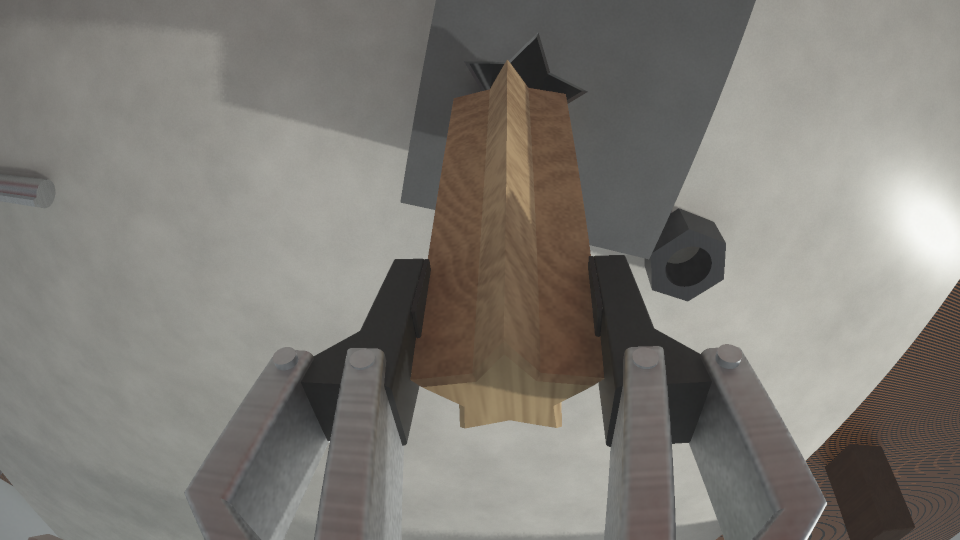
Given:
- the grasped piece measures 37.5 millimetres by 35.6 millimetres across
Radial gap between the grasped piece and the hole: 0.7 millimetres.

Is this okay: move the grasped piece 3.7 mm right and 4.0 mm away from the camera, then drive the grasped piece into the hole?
No. That move goes the wrong way. Swing the grasped piece's tail end 13° towards the camera, pivoting on its tip. Turn it 16° clockwise, as seen from its tail end. Move the grasped piece 3.7 mm right and 4.0 mm towards the camera. Then guide it straight in.
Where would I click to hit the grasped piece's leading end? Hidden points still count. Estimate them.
(510, 109)
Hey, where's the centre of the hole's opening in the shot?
(521, 94)
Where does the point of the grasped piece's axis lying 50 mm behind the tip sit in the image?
(510, 205)
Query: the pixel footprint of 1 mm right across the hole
2.9
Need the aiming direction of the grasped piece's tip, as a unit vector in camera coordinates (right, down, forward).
[0.04, -0.75, 0.66]
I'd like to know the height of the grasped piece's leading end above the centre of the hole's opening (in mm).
4.6 mm
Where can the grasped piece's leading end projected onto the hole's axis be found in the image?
(521, 98)
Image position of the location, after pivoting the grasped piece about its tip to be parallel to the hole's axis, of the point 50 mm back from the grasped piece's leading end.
(506, 169)
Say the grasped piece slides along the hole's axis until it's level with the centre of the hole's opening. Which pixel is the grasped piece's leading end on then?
(510, 105)
